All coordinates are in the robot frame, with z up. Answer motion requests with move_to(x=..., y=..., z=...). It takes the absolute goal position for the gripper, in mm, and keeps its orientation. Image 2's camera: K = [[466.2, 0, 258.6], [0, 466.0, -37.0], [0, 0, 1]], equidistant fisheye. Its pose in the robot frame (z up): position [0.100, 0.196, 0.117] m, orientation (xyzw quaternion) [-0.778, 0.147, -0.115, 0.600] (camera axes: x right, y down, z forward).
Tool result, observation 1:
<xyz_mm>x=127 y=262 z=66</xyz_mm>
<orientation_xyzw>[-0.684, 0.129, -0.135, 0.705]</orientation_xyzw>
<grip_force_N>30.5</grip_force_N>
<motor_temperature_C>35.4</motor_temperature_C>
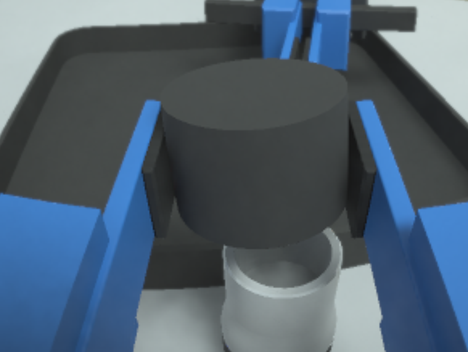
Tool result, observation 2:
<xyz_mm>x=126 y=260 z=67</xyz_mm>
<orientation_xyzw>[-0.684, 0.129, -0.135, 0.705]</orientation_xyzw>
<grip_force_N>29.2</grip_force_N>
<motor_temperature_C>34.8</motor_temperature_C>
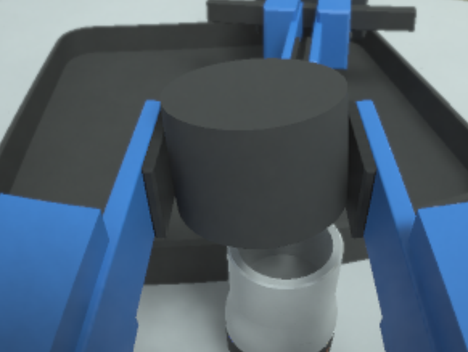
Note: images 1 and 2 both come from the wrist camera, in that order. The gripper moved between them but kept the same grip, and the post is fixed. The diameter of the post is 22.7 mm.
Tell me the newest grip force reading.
29.2 N
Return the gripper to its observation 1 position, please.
move_to(x=127, y=262, z=66)
